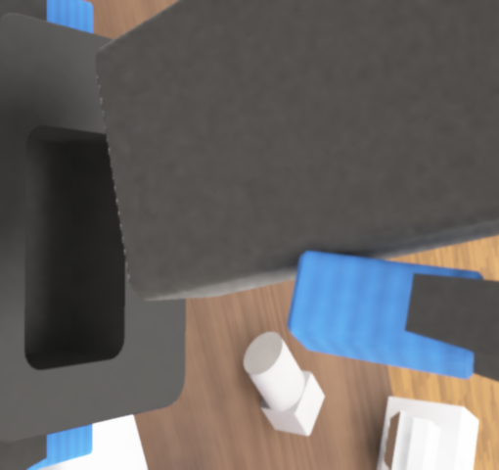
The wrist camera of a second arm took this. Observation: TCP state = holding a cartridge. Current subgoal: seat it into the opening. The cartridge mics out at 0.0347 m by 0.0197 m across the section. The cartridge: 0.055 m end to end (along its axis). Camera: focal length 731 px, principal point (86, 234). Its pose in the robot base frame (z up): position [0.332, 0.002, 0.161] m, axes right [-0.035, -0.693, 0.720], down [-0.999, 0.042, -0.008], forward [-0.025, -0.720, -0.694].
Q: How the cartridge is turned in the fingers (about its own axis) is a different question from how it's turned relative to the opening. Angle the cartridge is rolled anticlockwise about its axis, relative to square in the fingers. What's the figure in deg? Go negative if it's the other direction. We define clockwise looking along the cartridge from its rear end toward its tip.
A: 19.0
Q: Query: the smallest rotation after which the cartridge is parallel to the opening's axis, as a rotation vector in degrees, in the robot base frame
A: [-1, -14, 1]
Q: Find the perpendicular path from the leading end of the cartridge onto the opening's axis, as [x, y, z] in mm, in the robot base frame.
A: [-10.0, 2.1, -0.2]
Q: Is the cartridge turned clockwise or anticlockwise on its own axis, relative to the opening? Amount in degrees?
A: Clockwise, 0.8 degrees
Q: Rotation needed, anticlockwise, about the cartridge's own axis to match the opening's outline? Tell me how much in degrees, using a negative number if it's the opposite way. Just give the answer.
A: 0.8
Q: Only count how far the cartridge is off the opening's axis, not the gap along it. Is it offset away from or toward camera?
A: Away
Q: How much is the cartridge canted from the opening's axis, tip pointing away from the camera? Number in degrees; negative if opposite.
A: -0.6
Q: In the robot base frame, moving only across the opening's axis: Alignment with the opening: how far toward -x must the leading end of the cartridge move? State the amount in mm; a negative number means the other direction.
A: 10.0
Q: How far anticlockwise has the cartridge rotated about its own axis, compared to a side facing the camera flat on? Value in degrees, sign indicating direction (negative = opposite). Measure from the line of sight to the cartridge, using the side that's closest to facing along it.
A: -18.3
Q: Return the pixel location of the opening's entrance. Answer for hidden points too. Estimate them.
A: (78, 247)
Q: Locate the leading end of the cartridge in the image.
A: (155, 176)
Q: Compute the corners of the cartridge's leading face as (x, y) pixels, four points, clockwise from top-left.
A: (94, 58), (175, 79), (212, 288), (130, 292)
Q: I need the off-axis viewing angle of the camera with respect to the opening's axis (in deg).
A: 42.3 degrees
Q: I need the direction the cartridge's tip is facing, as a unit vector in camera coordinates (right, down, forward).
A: [-0.66, 0.23, 0.71]
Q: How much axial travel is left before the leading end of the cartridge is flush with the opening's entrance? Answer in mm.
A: 14.0 mm
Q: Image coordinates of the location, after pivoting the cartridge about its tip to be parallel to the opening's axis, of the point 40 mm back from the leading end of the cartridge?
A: (458, 155)
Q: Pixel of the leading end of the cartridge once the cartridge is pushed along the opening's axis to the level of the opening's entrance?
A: (86, 181)
